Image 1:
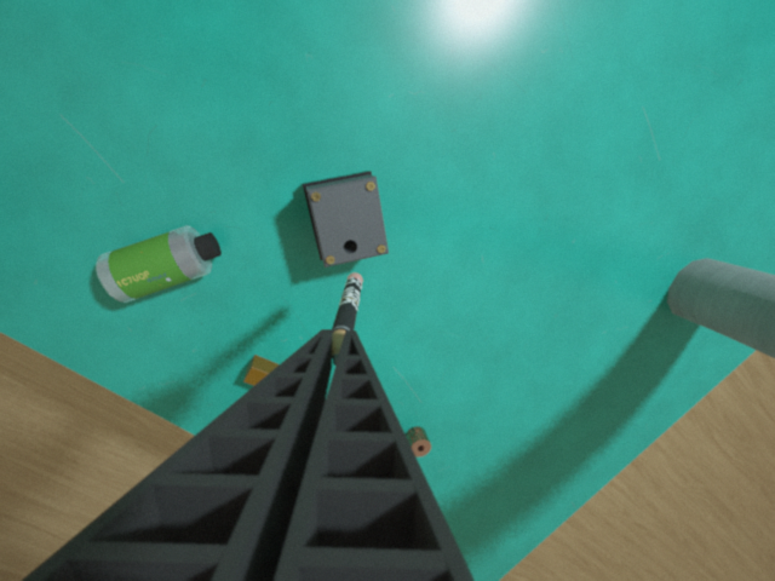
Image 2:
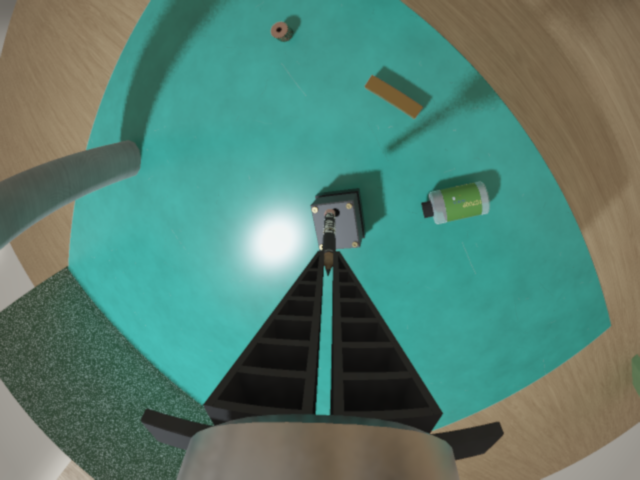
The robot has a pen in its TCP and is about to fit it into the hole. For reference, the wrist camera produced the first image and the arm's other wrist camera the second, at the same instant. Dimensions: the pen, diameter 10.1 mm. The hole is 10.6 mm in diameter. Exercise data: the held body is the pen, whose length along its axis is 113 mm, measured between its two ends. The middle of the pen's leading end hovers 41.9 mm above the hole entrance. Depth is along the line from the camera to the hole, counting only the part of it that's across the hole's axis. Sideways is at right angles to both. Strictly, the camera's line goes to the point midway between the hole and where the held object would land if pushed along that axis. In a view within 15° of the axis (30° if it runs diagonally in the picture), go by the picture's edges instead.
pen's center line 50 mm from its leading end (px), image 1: [348, 306]
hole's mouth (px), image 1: [350, 246]
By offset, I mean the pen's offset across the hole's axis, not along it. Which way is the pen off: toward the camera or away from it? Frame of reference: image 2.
Toward the camera, 12 mm.
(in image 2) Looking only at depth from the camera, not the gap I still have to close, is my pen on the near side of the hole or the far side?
It's on the near side.
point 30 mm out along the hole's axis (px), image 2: [330, 221]
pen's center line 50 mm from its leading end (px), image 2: [329, 234]
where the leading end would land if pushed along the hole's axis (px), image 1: [347, 263]
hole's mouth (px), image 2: [335, 212]
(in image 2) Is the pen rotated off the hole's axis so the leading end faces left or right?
left
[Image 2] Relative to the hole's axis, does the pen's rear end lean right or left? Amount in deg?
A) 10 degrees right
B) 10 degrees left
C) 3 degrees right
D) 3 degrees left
A
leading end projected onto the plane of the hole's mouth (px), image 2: [337, 201]
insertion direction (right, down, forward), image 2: [0.23, -0.40, 0.89]
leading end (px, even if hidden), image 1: [354, 280]
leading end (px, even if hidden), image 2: [329, 213]
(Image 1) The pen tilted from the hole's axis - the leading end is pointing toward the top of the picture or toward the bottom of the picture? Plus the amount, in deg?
down, 1 degree
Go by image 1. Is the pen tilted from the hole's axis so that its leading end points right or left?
right
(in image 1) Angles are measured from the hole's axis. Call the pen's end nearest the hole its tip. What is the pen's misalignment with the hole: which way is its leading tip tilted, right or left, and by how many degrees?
Right, 11 degrees
